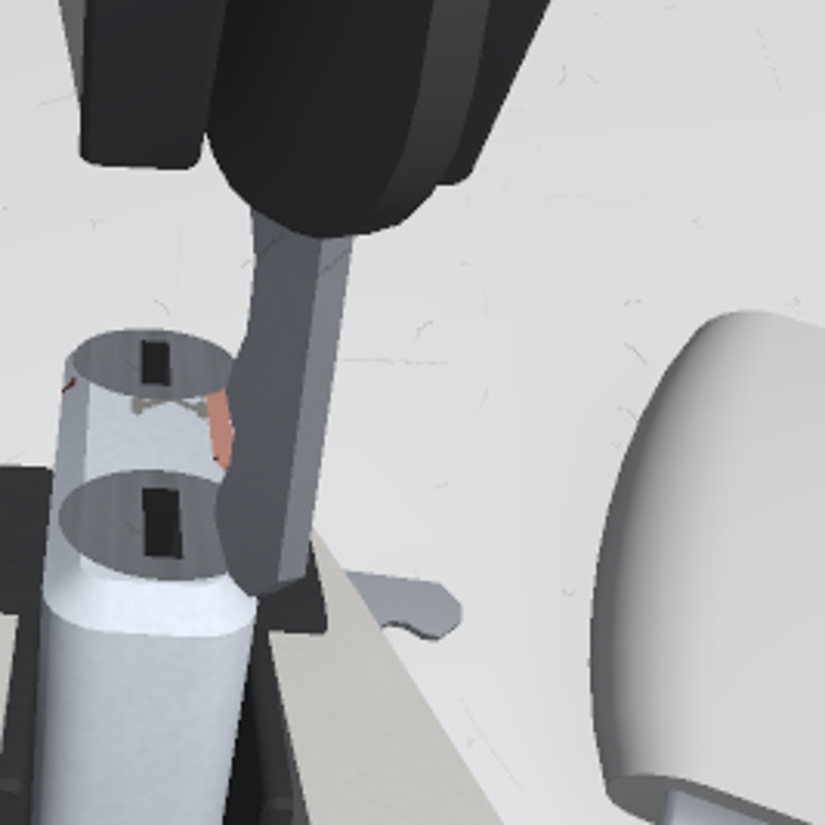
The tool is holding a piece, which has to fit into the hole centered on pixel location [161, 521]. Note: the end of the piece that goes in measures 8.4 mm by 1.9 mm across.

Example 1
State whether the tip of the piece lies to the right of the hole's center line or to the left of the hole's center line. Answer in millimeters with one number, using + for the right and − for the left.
6
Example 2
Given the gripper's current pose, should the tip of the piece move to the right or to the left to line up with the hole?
Left
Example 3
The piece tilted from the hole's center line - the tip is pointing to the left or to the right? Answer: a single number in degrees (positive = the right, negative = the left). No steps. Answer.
1.8
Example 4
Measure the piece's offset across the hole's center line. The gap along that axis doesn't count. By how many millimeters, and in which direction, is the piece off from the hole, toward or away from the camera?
7 mm toward the camera
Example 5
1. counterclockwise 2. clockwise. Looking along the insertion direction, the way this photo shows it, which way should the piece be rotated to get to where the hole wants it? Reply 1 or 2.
2
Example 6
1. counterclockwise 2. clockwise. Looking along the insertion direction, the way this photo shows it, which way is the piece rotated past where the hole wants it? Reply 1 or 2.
1
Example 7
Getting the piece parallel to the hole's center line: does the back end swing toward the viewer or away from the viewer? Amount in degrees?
Toward, 1.2°
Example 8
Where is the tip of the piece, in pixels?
(252, 584)
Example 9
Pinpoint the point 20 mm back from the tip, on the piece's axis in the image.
(288, 282)
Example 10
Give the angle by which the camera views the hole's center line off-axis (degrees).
58.3°
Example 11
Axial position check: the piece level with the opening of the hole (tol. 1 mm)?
Yes
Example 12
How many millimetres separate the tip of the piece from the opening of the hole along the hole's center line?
1 mm
